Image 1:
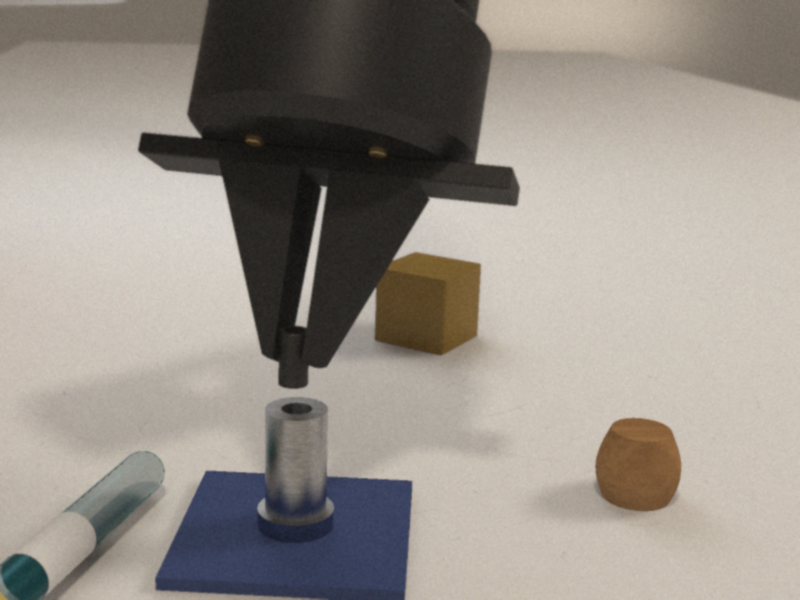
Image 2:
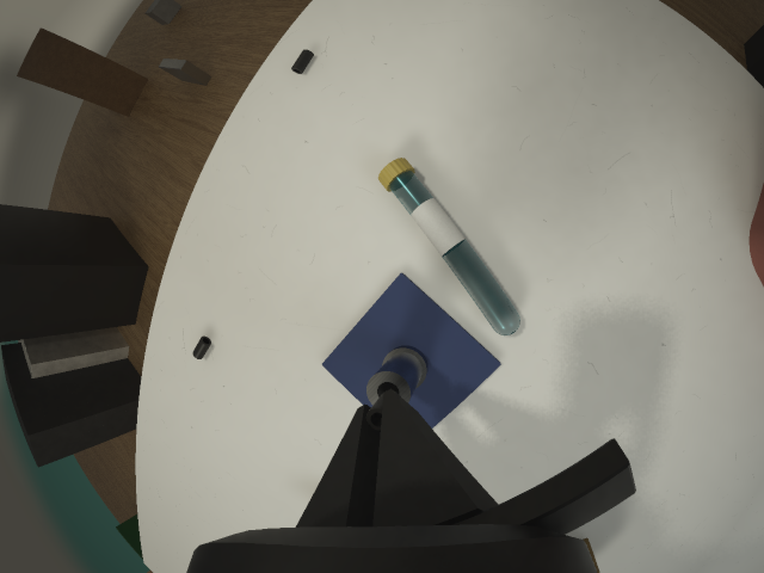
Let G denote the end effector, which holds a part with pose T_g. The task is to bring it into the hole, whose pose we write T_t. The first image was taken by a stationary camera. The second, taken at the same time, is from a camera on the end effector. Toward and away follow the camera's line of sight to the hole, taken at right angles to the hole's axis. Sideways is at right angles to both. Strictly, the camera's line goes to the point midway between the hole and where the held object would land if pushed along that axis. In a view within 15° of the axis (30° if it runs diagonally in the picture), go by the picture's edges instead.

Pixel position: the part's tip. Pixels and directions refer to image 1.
(293, 383)
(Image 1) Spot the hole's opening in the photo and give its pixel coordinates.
(296, 408)
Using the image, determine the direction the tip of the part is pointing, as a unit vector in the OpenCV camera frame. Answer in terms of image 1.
[-0.05, 0.96, 0.29]
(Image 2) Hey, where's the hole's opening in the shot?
(388, 392)
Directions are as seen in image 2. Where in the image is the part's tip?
(391, 401)
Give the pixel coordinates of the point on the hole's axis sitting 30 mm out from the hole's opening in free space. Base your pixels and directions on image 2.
(361, 429)
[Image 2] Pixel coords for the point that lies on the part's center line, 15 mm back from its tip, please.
(378, 419)
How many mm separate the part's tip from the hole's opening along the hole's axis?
6.2 mm
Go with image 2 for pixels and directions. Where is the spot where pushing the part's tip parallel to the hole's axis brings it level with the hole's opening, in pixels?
(395, 394)
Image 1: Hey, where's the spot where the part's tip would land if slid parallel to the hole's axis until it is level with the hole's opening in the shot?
(292, 405)
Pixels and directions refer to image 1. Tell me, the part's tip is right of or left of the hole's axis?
left
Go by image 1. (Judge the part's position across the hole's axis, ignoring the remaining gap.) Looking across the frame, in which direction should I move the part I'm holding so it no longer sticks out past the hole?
To the right.
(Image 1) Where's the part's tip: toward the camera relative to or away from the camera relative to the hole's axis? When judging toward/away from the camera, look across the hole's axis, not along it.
away
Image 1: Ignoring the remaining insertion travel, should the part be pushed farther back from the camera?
No.
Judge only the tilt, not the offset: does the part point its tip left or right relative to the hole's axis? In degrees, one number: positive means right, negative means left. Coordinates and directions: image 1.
-1
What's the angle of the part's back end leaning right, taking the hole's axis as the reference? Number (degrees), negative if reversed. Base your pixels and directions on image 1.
1
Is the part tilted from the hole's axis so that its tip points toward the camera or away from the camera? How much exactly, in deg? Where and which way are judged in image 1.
0°
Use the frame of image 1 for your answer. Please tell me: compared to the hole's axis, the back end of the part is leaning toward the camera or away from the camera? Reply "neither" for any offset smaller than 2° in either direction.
neither
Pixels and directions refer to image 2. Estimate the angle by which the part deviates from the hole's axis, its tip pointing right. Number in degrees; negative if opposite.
1
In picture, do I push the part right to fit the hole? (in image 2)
No
